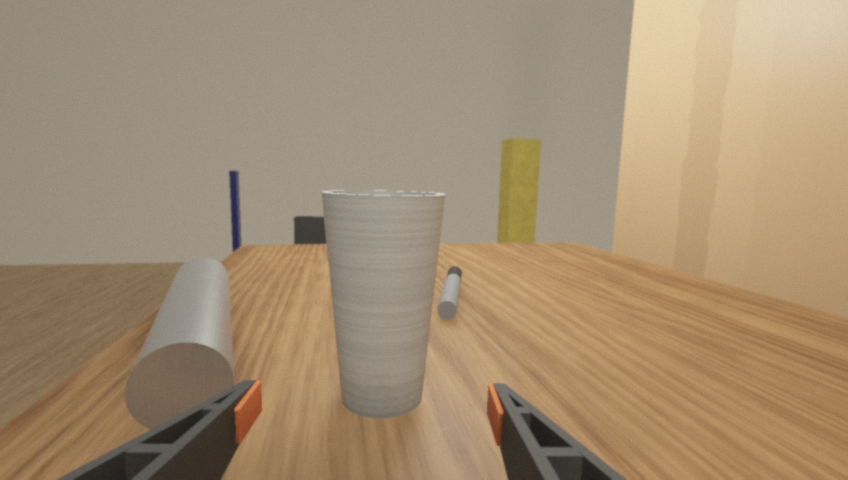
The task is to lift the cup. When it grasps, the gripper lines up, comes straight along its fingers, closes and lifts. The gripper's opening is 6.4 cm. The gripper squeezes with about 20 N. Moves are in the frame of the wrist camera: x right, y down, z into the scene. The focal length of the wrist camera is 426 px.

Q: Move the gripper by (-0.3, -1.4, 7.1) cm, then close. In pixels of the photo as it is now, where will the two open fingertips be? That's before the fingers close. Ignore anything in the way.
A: (316, 306) and (458, 308)

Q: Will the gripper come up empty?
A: Yes.

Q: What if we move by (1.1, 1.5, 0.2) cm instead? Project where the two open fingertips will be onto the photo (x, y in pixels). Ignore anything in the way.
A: (302, 444) and (524, 446)

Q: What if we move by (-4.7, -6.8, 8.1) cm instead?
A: (227, 189) and (363, 192)

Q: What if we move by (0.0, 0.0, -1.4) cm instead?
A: (241, 415) and (495, 418)
